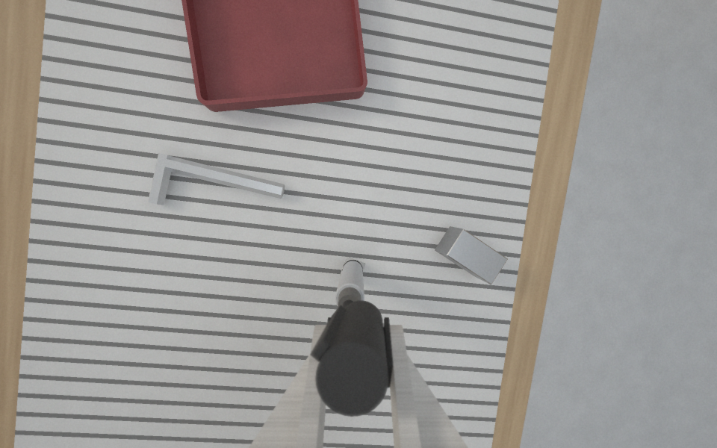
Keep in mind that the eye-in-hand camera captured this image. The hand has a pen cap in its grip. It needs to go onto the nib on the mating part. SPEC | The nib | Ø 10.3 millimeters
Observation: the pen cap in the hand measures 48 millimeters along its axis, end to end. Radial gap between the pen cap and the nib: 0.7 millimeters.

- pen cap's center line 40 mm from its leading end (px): [354, 365]
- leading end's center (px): [361, 322]
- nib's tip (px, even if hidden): [348, 311]
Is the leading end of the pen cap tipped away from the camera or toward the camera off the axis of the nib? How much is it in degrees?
away, 4 deg
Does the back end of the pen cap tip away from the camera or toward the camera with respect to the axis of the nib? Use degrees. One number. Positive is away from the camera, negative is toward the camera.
-4
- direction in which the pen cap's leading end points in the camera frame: [0.05, 0.04, 1.00]
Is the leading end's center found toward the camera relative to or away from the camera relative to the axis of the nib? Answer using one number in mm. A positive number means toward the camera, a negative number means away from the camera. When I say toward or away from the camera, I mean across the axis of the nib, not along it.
-0.3
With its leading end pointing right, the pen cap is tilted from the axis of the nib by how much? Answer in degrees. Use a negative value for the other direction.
3
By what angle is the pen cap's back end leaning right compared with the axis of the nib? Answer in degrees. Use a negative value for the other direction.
-3
